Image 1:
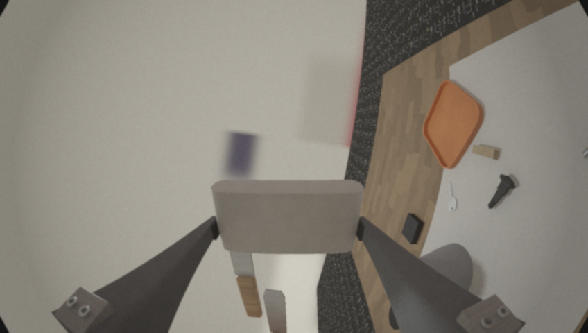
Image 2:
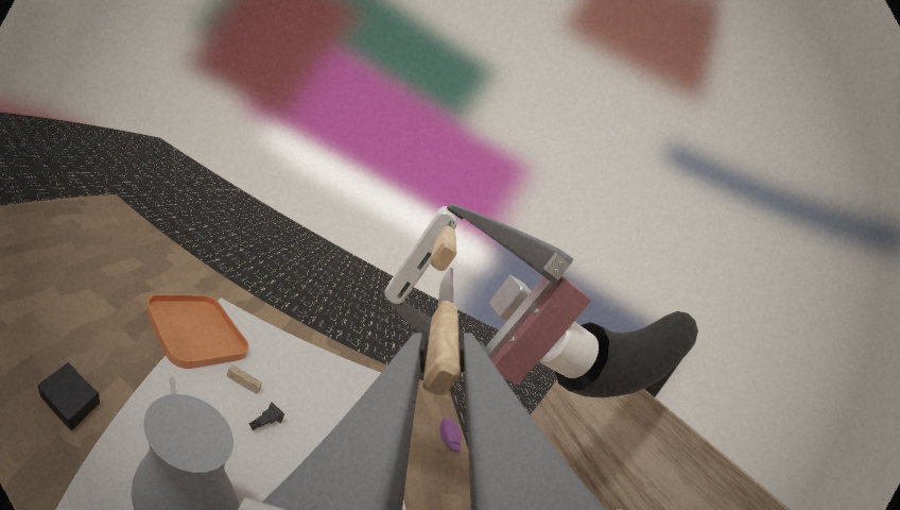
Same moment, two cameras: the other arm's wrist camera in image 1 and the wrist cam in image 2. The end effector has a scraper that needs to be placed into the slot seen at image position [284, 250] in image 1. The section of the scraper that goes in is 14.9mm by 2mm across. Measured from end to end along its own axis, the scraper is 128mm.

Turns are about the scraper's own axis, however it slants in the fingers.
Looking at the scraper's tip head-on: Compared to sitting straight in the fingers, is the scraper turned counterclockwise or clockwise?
counterclockwise

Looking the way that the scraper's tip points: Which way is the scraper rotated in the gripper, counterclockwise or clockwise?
clockwise

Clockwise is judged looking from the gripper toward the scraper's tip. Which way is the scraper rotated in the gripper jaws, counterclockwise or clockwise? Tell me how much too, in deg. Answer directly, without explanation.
clockwise, 30 degrees

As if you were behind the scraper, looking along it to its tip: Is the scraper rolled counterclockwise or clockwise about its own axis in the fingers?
clockwise

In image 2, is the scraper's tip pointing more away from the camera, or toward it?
away

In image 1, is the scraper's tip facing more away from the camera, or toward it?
toward
